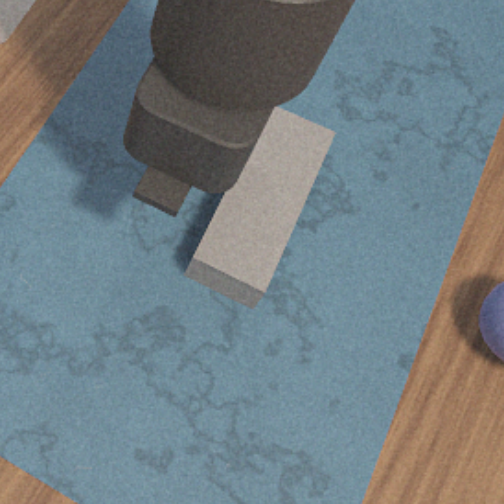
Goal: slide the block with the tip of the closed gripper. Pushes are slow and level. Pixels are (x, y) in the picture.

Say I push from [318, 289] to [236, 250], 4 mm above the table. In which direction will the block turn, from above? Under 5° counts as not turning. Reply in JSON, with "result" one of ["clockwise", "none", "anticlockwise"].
{"result": "clockwise"}
